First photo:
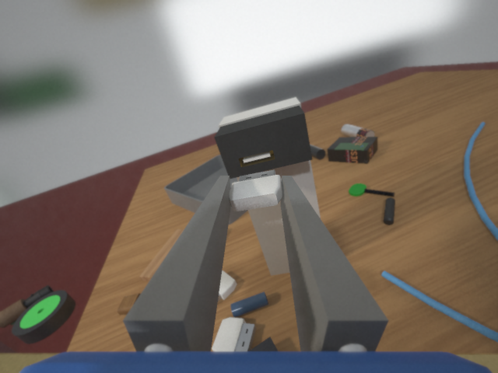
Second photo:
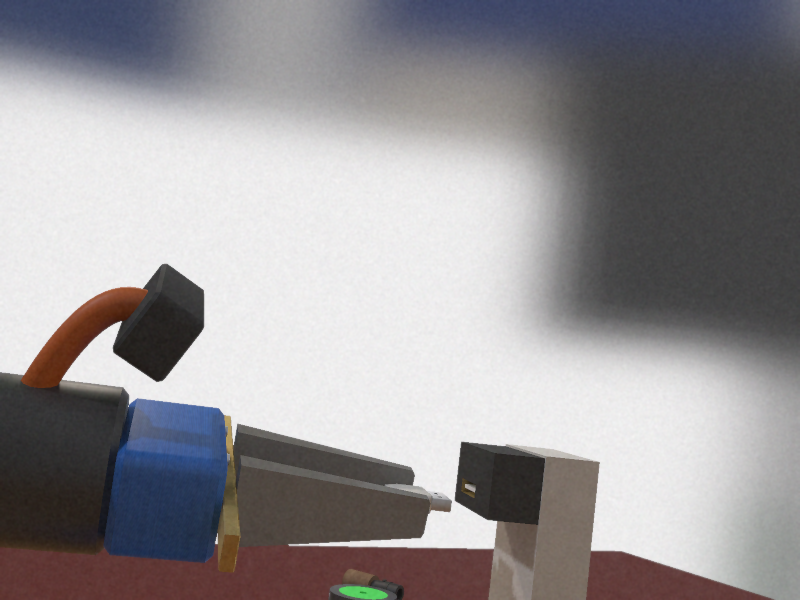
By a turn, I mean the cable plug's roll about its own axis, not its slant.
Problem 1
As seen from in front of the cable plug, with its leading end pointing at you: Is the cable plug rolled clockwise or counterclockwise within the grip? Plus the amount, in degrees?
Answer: Clockwise, 14°
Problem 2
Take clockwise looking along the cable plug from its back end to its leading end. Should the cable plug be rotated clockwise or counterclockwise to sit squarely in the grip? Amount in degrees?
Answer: Clockwise, 14°
